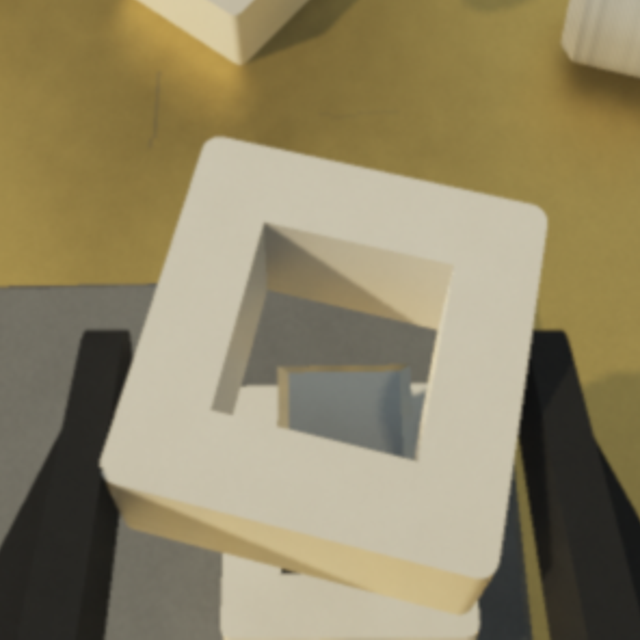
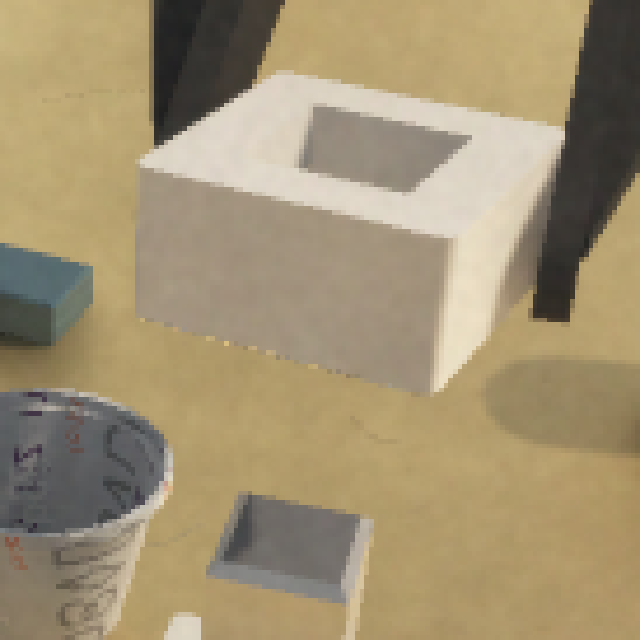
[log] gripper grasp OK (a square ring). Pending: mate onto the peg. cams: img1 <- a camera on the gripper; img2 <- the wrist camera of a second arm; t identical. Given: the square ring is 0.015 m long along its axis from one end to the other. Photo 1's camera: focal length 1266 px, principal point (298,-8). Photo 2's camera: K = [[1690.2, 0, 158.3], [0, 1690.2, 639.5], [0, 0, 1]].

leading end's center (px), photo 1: (332,394)
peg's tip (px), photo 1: (345,426)
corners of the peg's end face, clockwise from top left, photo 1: (288,372), (399,371), (405,484), (288,485)
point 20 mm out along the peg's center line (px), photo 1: (343,352)
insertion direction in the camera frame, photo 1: [0.04, 0.63, 0.77]
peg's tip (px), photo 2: (292,537)
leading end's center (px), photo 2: (343,295)
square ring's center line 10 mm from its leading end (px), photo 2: (353,199)
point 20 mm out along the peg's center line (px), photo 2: (313,377)
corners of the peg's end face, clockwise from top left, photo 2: (248,493), (361,515), (340,585), (221,560)
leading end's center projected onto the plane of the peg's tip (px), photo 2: (315,505)
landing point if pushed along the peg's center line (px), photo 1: (336,486)
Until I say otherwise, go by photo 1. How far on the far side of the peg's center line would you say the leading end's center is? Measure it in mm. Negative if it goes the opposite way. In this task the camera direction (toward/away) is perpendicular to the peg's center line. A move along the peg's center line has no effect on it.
-6.6
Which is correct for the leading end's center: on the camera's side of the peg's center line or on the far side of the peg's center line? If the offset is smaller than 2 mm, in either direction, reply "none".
camera's side
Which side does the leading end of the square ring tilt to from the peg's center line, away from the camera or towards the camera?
away
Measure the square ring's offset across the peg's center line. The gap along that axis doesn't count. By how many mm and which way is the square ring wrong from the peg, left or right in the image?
1.2 mm left
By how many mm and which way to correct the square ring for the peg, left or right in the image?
1.2 mm right
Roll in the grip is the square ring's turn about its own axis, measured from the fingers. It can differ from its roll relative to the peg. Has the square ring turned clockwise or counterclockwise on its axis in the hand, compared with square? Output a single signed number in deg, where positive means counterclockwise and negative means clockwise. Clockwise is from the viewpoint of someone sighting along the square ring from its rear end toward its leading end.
-14
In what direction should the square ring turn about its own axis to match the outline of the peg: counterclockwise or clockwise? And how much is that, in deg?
14 degrees counterclockwise
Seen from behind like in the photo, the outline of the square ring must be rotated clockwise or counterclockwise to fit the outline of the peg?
counterclockwise
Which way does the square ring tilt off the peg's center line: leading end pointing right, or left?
left
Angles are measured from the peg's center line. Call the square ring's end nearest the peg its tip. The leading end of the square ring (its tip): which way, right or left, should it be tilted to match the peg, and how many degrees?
Right, 2°
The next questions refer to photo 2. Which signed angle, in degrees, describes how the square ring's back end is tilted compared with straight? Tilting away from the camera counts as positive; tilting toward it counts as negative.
+4°
